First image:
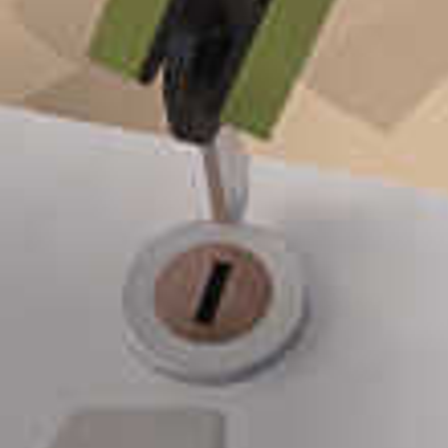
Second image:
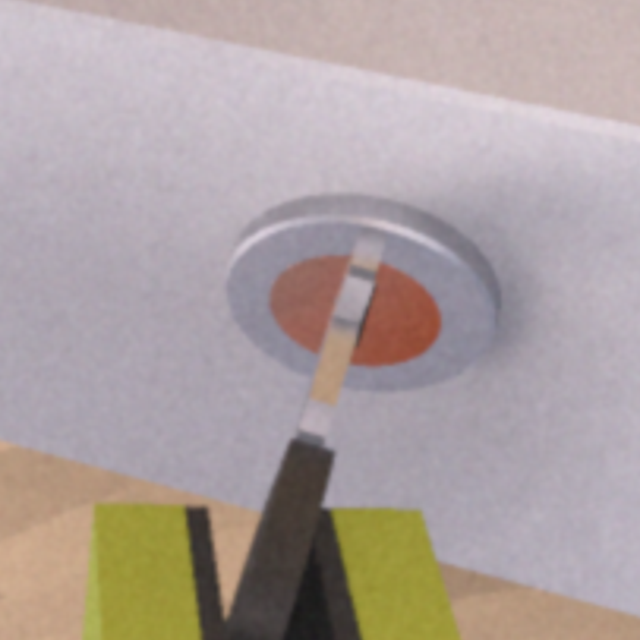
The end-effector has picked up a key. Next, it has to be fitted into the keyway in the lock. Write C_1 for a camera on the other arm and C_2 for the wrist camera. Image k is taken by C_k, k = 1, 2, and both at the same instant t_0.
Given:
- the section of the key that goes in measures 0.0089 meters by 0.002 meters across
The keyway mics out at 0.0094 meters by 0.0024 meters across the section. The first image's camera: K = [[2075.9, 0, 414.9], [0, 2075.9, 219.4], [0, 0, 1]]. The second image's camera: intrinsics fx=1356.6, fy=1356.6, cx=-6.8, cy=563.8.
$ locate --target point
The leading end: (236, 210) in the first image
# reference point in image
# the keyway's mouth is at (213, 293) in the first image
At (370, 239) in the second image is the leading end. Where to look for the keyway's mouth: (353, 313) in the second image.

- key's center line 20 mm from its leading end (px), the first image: (221, 115)
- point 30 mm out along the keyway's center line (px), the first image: (187, 152)
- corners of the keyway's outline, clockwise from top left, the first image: (214, 260), (233, 264), (211, 326), (192, 322)
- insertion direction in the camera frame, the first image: [0.02, 0.56, 0.83]
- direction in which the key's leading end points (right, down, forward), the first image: [0.02, 0.56, 0.83]
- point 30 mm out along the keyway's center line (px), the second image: (263, 612)
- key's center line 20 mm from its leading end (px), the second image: (306, 446)
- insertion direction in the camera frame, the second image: [0.34, -0.86, 0.39]
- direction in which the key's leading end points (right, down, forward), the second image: [0.34, -0.85, 0.39]
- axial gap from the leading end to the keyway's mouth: 2 mm
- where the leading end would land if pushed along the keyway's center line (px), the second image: (374, 225)
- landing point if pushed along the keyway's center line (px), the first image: (237, 217)
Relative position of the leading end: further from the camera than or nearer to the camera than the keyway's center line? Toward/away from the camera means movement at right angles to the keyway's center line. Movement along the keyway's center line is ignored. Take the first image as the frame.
further
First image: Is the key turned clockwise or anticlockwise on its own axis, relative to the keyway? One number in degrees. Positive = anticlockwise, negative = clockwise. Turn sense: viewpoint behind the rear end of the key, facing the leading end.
-4
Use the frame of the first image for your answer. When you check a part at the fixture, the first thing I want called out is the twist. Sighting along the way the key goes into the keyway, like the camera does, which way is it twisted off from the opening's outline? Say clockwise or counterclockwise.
clockwise
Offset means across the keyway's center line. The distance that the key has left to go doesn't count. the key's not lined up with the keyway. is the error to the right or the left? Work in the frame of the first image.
to the right
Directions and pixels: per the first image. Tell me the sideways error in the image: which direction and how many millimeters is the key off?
Right, 5 mm
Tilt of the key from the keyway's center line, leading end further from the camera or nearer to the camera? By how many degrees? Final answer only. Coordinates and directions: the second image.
0°
